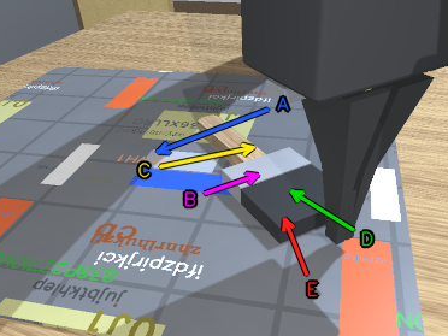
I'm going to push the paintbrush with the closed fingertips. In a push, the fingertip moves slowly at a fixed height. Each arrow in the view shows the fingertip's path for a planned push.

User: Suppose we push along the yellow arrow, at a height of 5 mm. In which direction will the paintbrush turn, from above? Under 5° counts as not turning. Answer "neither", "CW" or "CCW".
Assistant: CW
